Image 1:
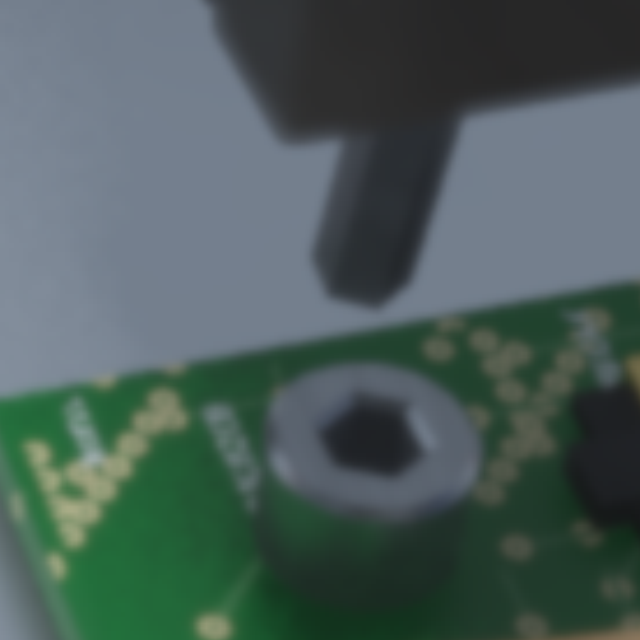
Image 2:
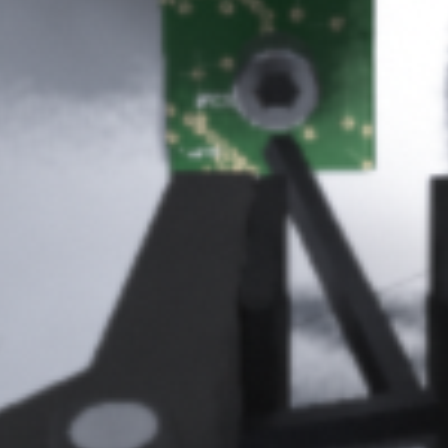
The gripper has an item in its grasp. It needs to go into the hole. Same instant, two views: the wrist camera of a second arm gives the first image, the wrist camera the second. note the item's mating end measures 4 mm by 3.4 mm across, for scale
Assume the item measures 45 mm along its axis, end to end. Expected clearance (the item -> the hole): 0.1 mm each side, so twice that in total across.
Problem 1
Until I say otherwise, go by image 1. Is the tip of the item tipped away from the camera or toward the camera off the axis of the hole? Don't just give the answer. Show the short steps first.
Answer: Tip at [360, 273]
10 mm back along its center line: [409, 107]
If it were straight, that would be at [393, 74]
The difference has a component of 27.3 px toward the camera
At about 18.33 px/mm, that's 27.3 / 18.33 = 1.5 mm
Its tail end leans asin(1.5 / 10) = 9° that way, so its tip points away from the camera
Final answer: Away
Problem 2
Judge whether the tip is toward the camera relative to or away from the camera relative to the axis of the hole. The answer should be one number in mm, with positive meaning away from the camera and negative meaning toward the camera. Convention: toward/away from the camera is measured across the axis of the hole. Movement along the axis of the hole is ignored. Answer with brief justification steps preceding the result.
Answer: Image 1: tip at [360, 273], hole at [373, 434]
Image 2: tip at [280, 149], hole at [277, 92]
Let g be the gap along the axis, d the offset away from image 1's camera, and s the offset to the right in image 1
s ≈ -1.6 mm
In image 1 it looks 5.9 mm out along the axis: 0.7 g + 0.72 d = 5.9
In image 2 it looks 5.4 mm out along the axis: 0.4 g - 0.47 d - 0.79 s = 5.4
Solving: g = 9.3 mm, d = -0.9 mm
Final answer: -0.9
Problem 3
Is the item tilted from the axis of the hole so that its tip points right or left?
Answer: Left
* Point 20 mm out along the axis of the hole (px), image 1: [441, 53]
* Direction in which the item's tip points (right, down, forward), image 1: [-0.05, 0.55, 0.83]
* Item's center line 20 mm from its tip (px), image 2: [330, 252]
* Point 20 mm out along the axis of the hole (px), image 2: [284, 183]
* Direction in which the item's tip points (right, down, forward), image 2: [-0.25, -0.33, 0.91]
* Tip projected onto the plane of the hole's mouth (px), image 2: [277, 108]
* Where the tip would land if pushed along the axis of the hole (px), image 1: [331, 443]
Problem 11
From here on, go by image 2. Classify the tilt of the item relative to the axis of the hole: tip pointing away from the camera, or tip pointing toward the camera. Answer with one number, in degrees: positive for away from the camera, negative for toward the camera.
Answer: -1
